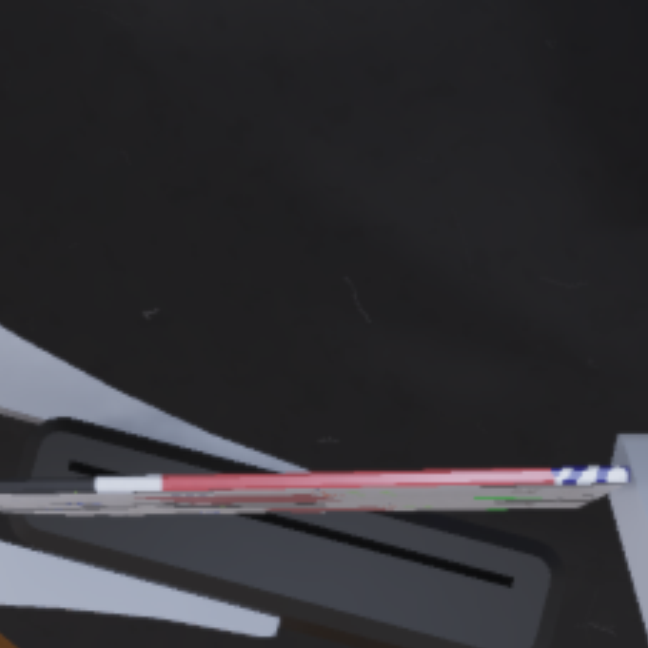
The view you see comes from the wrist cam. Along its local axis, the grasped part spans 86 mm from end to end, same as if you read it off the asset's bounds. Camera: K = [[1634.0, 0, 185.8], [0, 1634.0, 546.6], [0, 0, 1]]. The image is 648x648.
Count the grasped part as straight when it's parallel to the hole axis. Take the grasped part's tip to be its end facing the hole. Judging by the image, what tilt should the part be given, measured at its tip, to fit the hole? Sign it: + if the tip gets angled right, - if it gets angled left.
-8.4°
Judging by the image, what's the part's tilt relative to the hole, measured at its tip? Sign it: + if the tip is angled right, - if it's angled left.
8.4°
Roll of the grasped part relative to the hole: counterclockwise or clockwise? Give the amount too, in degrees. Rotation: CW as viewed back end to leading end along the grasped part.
15.3° counterclockwise
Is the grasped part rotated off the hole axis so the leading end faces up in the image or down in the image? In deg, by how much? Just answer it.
5.1° up
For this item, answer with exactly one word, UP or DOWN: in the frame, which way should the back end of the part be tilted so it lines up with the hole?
UP
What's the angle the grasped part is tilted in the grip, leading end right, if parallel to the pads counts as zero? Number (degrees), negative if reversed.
+11.6
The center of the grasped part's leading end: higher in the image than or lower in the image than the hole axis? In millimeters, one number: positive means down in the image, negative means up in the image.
0
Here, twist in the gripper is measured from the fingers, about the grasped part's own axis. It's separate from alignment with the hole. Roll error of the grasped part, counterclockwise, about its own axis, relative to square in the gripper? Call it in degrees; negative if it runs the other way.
+0.7
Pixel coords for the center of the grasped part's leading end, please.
(324, 507)
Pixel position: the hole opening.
(288, 523)
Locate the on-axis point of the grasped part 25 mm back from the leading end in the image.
(293, 503)
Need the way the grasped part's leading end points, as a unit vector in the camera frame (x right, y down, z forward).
[0.20, -0.01, 0.98]
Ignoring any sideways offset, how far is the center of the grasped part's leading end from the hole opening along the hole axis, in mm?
Unclear when looking along the axis: about 5 to 25 mm. A side view would settle it.
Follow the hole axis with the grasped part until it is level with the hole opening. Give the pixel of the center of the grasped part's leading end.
(321, 520)
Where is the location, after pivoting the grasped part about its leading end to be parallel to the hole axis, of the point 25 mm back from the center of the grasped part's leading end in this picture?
(332, 479)
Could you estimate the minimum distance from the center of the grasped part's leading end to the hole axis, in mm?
4
